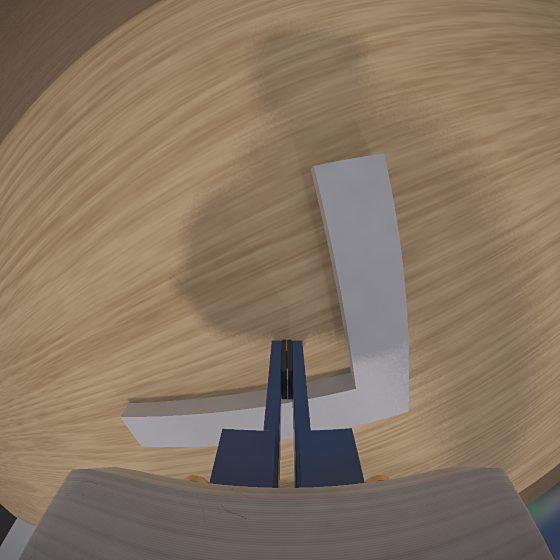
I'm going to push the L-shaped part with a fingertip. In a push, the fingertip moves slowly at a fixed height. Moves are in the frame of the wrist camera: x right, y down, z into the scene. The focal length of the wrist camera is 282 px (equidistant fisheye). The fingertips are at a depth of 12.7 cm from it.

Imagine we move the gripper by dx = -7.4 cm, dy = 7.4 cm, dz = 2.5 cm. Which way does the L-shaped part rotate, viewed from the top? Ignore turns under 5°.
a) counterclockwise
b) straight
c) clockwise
a
